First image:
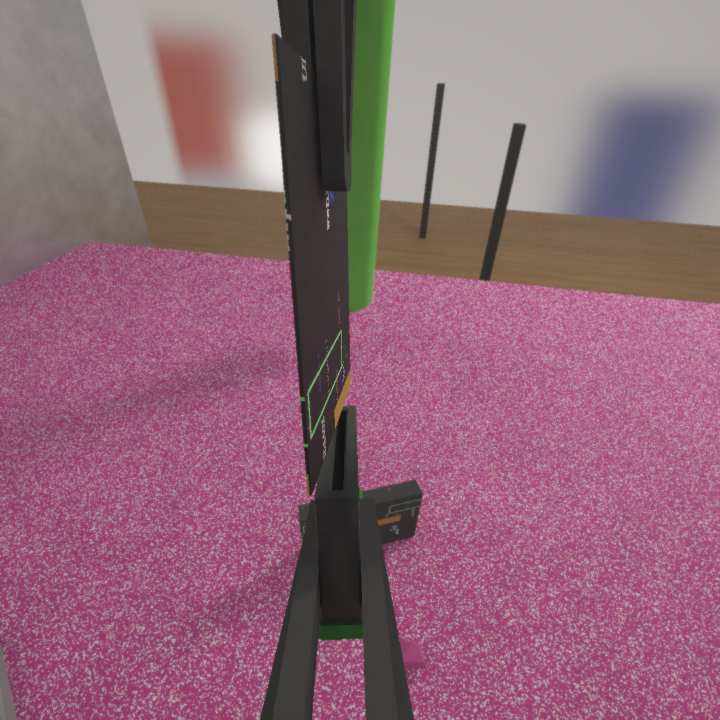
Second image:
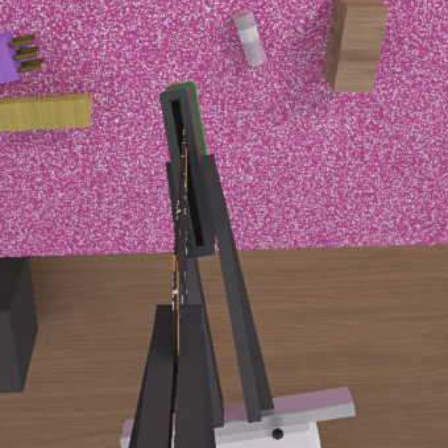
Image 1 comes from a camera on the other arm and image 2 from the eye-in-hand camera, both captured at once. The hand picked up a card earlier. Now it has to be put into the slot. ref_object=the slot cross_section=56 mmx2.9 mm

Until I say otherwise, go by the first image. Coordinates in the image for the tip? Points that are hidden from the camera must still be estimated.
(333, 429)
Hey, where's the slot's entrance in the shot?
(340, 440)
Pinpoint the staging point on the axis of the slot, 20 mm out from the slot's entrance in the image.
(338, 378)
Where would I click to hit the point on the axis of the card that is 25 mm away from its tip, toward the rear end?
(330, 350)
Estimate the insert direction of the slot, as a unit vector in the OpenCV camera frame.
[0.02, 0.98, 0.22]
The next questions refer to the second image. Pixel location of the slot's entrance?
(187, 174)
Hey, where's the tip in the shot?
(185, 199)
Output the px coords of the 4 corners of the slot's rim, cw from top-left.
(170, 101), (178, 100), (203, 246), (195, 247)
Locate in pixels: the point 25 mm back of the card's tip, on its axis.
(183, 235)
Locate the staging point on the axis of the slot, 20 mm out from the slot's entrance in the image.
(183, 186)
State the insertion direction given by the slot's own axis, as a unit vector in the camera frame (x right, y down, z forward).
[0.02, -0.04, 1.00]
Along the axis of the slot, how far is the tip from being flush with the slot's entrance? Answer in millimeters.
7 mm
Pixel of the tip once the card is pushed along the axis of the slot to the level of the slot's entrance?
(186, 195)
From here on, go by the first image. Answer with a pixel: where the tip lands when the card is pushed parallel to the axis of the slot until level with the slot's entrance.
(334, 451)
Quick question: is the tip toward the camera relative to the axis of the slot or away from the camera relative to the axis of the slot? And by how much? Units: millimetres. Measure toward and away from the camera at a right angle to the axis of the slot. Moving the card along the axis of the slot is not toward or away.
8 mm toward
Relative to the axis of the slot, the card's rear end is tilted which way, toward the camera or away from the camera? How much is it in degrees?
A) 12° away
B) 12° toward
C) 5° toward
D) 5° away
B
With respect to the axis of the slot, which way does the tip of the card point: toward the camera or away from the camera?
Away
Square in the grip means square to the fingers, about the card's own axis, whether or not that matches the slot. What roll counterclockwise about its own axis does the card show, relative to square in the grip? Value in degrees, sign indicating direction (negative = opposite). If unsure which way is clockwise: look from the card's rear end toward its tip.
0
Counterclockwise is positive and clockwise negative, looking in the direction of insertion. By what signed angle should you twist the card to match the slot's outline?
+10°
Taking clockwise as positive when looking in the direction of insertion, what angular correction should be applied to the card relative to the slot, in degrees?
-10°
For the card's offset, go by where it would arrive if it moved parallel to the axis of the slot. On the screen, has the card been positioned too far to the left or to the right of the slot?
It has been positioned too far to the left.
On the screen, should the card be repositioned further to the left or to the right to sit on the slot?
It should be repositioned further to the right.
